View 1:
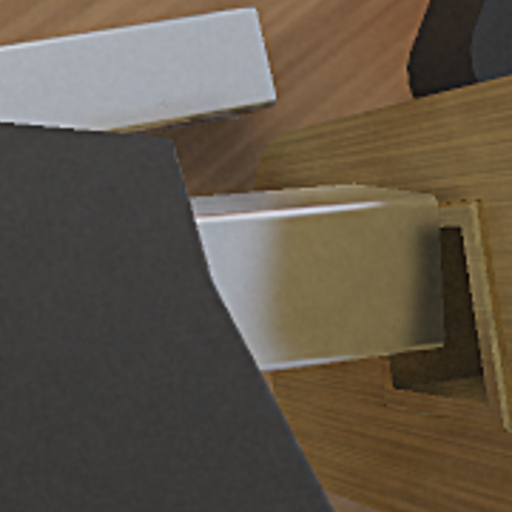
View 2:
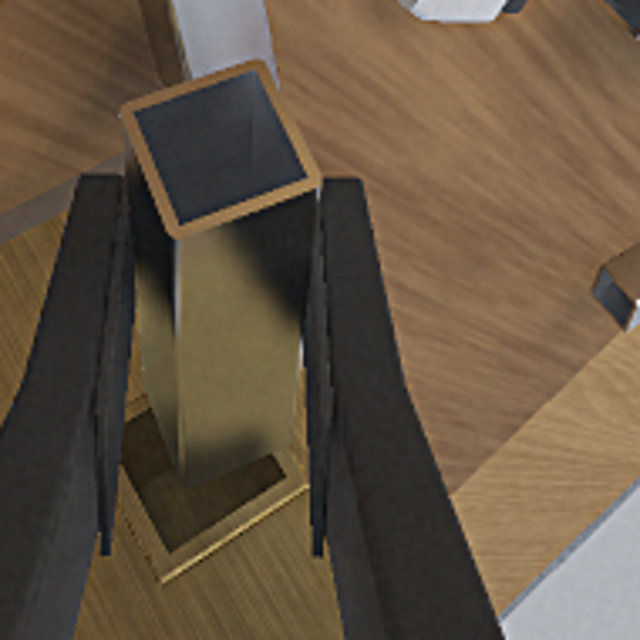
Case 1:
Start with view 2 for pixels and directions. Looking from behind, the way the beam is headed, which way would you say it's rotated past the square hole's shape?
Clockwise.
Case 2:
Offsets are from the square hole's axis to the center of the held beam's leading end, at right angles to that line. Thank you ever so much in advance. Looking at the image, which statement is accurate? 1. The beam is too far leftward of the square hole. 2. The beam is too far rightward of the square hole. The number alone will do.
2
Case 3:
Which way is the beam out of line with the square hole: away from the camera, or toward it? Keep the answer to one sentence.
It is out of line away from the camera.
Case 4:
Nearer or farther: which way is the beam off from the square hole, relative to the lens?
Farther
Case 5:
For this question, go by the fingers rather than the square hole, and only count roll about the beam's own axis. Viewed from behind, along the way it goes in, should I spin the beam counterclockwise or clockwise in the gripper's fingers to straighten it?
clockwise
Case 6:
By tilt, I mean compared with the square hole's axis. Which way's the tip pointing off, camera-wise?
Away from the camera.
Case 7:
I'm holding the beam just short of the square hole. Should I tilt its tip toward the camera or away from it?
Toward the camera.
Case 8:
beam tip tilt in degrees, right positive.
-2
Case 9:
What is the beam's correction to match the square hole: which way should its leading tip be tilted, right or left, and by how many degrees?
Right, 2 degrees
